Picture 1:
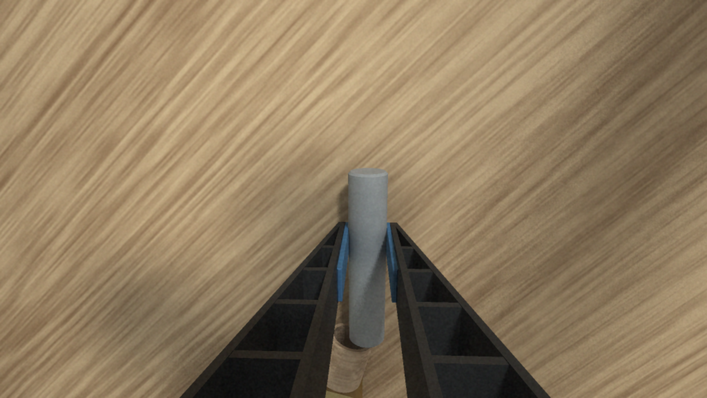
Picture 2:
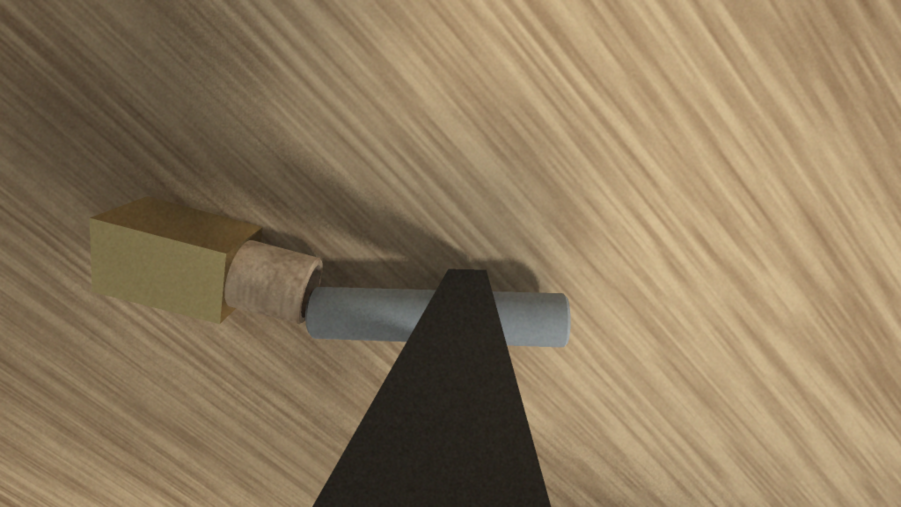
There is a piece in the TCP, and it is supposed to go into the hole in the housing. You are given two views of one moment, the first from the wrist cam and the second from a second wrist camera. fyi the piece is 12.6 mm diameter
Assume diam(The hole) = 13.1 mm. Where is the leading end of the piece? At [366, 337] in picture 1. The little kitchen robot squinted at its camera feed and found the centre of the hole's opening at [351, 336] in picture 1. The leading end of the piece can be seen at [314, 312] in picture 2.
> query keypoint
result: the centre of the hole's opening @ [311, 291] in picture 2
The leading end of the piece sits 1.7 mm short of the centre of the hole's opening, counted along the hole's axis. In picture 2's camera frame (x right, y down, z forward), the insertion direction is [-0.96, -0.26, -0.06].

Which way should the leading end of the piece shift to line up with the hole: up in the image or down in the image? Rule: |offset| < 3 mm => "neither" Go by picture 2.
up
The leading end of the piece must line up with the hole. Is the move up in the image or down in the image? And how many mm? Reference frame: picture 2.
5 mm up
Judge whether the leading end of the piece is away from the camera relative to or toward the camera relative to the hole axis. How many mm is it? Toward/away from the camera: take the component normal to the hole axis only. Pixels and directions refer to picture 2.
2 mm away
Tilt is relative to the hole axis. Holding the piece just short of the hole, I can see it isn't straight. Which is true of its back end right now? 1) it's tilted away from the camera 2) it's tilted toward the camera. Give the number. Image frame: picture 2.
2
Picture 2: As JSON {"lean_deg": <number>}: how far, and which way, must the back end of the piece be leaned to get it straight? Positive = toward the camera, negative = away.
{"lean_deg": -10}
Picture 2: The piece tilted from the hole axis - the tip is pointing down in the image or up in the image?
down
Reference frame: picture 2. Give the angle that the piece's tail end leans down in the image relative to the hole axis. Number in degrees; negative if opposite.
-12
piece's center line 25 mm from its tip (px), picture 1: [367, 274]
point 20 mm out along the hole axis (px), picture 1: [366, 288]
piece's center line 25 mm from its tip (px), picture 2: [415, 315]
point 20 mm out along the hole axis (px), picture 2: [392, 312]
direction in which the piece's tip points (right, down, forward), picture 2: [-1.00, -0.02, 0.07]
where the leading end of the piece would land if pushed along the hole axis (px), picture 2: [307, 310]
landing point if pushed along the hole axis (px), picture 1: [365, 341]
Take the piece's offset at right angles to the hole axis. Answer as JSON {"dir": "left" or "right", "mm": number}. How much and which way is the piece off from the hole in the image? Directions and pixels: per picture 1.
{"dir": "right", "mm": 5}
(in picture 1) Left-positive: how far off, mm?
-5 mm
